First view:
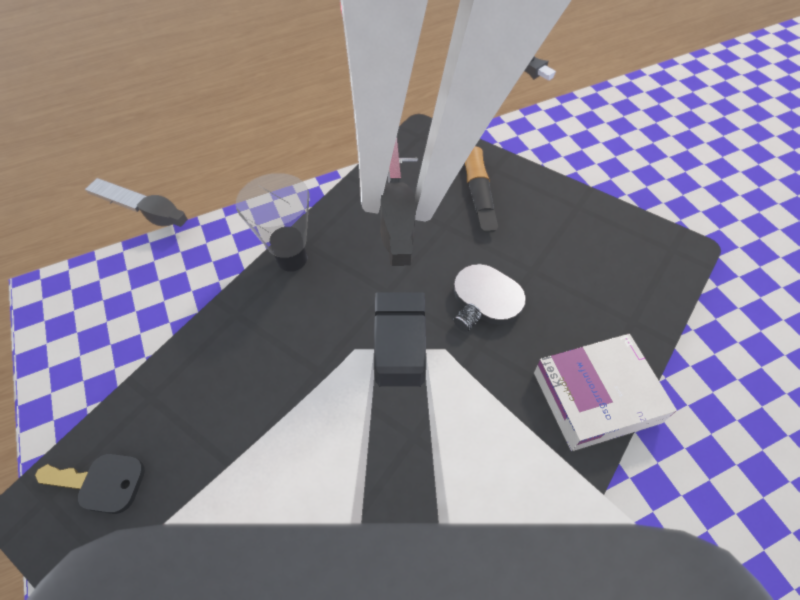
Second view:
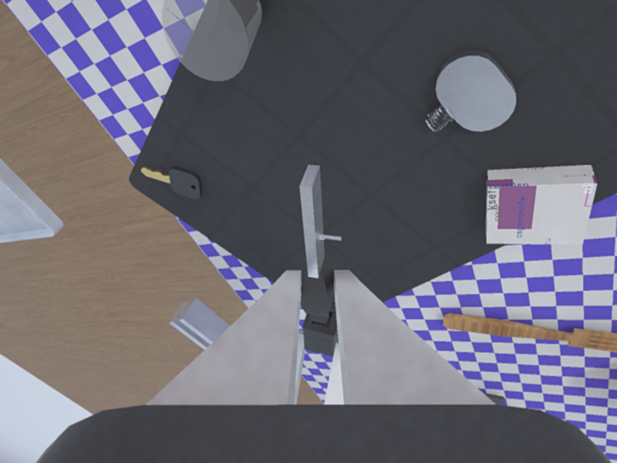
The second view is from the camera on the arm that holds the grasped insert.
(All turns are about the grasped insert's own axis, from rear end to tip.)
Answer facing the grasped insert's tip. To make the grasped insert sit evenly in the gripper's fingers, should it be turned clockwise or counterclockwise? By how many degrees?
Clockwise, 13 degrees

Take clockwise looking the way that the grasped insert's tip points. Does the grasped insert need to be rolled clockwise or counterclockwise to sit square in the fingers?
Counterclockwise

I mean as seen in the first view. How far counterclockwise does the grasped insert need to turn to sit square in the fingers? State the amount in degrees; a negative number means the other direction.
-13

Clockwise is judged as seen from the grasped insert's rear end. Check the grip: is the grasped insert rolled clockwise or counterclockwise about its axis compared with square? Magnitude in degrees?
Clockwise, 13 degrees
